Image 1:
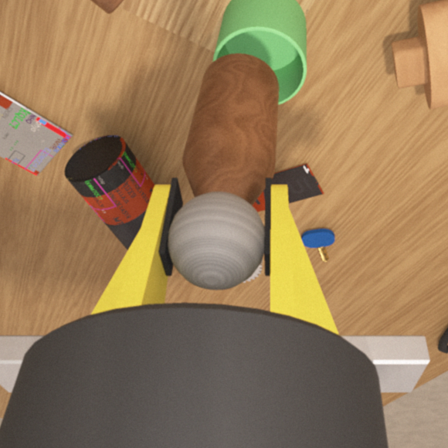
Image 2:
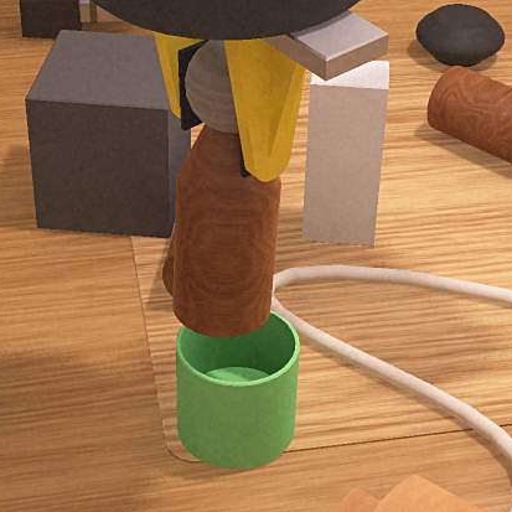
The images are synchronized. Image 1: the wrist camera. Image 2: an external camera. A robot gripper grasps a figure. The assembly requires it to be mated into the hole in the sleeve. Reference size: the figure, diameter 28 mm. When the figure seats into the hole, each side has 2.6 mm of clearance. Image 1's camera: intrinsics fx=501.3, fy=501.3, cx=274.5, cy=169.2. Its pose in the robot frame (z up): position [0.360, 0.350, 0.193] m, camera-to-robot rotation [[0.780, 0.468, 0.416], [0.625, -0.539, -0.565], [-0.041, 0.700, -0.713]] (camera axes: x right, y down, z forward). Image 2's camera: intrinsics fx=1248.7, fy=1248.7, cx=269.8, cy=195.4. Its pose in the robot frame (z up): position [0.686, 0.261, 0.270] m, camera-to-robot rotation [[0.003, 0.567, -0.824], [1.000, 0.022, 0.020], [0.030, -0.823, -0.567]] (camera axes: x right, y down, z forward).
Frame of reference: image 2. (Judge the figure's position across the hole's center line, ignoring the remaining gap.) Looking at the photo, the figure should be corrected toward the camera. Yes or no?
Yes
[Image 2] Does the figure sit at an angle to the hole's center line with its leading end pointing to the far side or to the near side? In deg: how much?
Near side, 1 degree
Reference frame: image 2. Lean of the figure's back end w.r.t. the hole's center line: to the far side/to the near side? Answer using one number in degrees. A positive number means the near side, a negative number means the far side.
-1
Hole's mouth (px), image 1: [259, 70]
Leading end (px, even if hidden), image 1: [240, 87]
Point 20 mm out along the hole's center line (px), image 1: [255, 102]
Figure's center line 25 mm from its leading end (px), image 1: [234, 128]
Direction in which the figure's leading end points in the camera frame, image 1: [0.03, -0.67, 0.74]
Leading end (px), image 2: [221, 307]
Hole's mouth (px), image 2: [237, 342]
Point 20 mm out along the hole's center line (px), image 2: [238, 287]
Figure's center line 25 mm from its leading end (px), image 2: [225, 235]
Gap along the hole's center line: 9 mm
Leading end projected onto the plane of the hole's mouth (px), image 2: [221, 332]
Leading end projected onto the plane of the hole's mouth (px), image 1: [243, 72]
